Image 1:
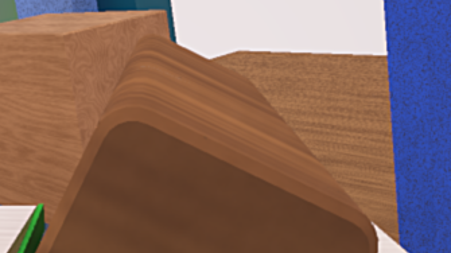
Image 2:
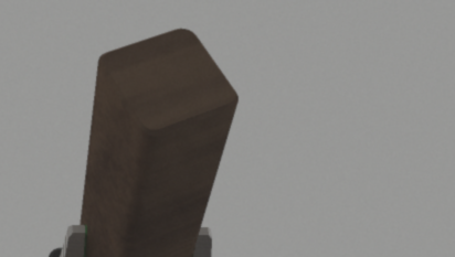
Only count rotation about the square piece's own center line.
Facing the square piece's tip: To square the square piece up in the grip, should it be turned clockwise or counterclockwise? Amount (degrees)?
clockwise, 26°
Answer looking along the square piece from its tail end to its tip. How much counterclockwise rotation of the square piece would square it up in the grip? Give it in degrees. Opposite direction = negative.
+26
